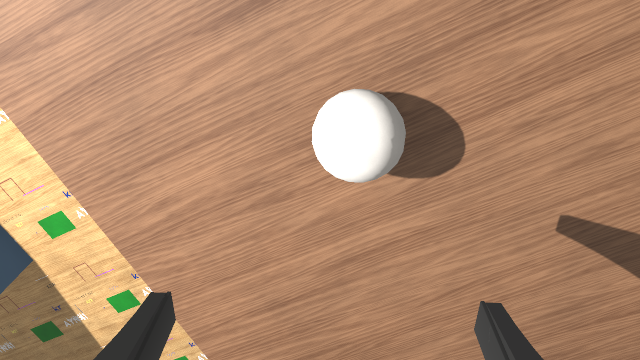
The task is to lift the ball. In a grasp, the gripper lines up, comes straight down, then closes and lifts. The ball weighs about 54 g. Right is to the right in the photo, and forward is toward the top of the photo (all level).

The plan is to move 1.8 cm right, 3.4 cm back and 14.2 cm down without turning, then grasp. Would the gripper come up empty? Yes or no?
Yes
